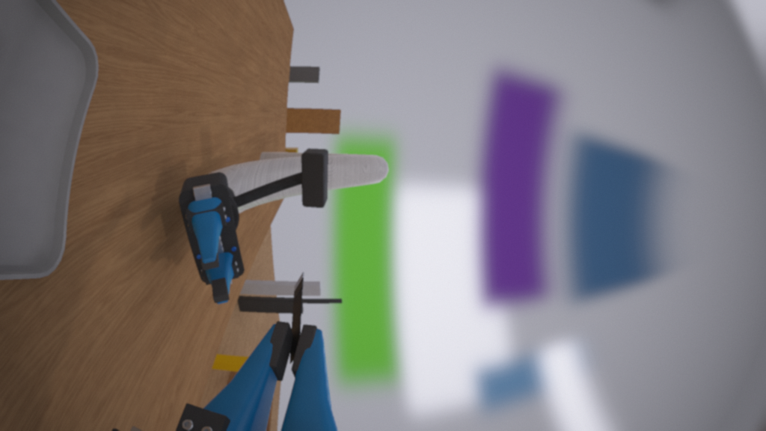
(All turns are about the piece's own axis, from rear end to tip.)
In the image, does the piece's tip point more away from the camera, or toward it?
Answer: away
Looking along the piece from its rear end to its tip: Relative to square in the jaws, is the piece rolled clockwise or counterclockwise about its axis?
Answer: clockwise
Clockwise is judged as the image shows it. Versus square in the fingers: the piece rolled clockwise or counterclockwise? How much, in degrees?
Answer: 30° clockwise
